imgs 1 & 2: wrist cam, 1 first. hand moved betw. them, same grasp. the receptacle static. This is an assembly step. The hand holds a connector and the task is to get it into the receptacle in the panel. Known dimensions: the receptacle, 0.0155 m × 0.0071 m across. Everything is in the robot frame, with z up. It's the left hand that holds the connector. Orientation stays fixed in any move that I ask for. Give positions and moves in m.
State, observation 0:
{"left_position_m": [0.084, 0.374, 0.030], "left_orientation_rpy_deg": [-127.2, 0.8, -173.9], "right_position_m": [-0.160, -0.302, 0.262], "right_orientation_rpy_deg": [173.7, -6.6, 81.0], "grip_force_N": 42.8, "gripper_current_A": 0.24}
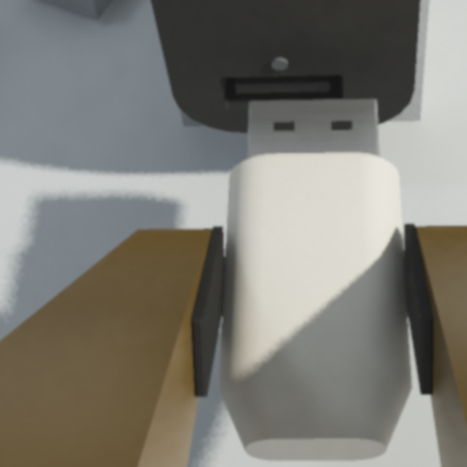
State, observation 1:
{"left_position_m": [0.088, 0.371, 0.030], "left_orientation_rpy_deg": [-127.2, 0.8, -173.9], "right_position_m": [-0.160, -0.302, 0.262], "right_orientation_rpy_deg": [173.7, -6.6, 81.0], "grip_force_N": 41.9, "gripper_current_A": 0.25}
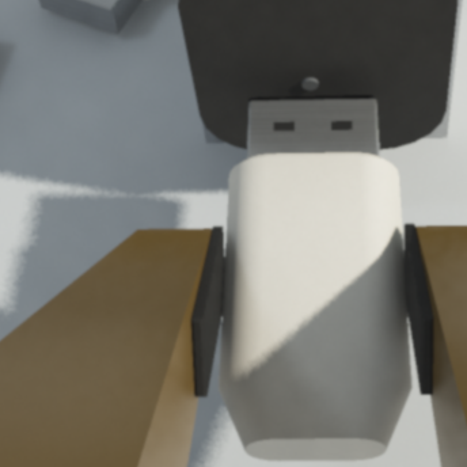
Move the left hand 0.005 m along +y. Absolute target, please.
[0.088, 0.376, 0.030]
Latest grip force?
41.9 N
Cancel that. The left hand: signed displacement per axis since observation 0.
[0.004, -0.003, 0.000]
